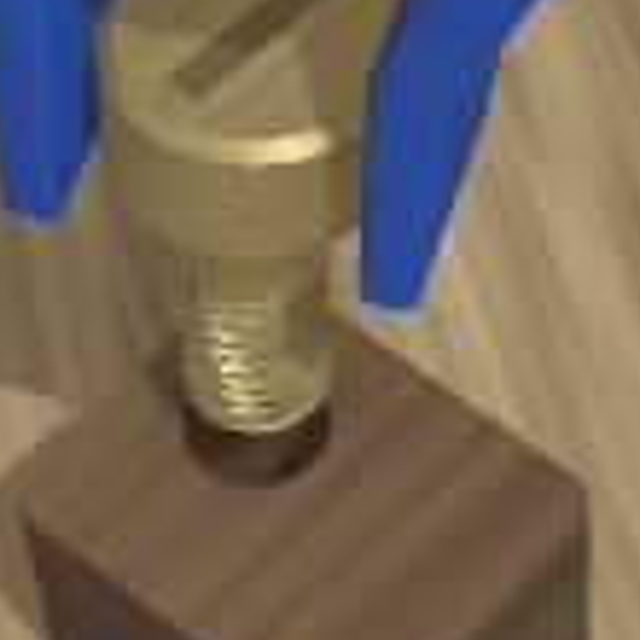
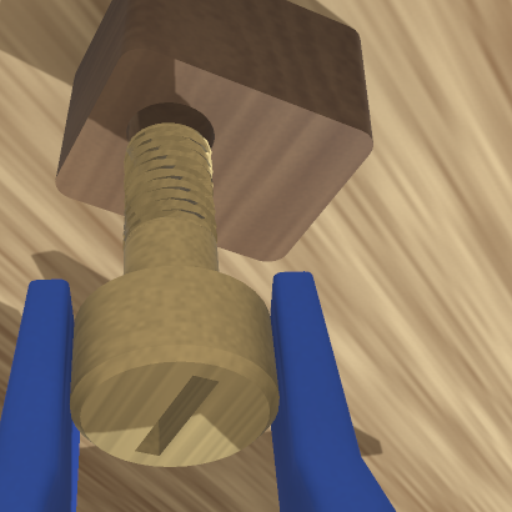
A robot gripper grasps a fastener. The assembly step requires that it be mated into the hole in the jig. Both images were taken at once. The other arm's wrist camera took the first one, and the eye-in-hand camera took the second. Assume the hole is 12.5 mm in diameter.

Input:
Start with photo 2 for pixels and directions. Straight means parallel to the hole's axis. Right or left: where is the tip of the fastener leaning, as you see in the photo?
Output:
left

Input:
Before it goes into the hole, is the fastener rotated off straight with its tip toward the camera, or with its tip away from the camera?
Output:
It's rotated with its tip away from the camera.

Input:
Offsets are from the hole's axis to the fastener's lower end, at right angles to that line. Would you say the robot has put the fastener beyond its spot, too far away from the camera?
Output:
No
